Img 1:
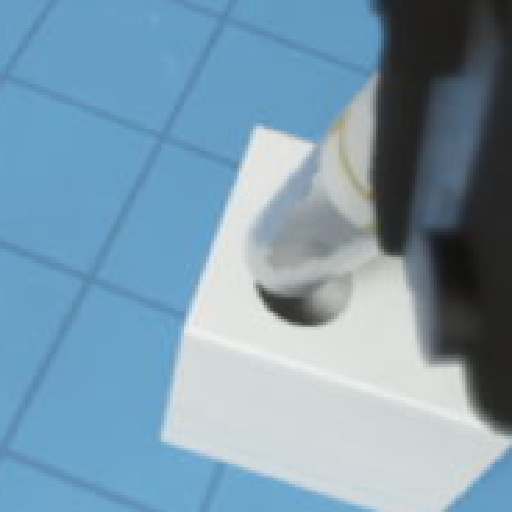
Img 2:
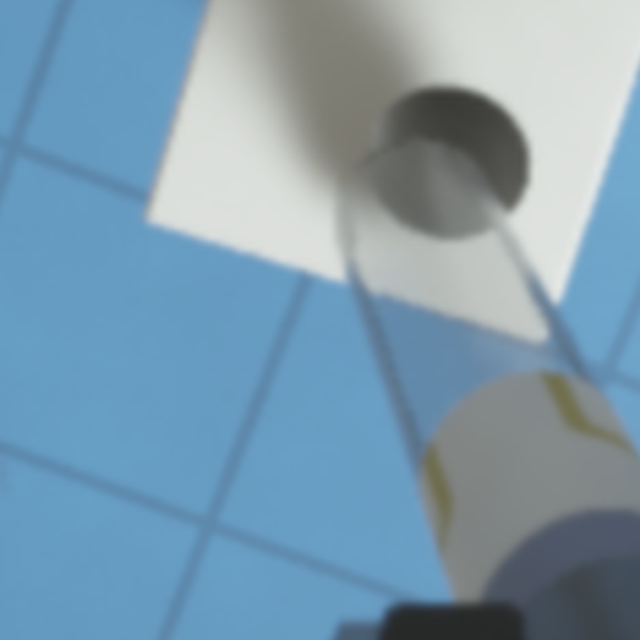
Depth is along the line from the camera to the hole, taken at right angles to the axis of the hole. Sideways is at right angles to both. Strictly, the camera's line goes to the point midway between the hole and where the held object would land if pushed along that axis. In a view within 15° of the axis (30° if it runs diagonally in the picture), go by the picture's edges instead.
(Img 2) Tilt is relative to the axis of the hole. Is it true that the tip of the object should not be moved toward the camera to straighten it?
No
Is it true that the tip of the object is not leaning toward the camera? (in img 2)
Yes
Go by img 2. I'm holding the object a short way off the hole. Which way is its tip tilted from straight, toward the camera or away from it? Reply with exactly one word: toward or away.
away
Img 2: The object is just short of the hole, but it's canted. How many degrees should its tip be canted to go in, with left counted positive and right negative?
-16°
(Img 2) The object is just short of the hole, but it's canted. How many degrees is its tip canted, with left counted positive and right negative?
+16°
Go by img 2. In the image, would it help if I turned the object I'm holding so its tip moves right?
Yes
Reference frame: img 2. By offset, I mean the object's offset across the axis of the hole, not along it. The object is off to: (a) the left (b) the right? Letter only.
a
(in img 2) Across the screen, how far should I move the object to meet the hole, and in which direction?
1.4 mm to the right
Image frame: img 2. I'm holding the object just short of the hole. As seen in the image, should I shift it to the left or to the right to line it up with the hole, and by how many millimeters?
To the right, 1.4 mm
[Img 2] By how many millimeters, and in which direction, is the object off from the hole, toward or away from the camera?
3.4 mm away from the camera
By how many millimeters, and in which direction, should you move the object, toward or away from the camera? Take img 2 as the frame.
3.4 mm toward the camera
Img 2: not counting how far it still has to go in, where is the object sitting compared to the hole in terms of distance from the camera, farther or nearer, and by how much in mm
farther, 3.4 mm
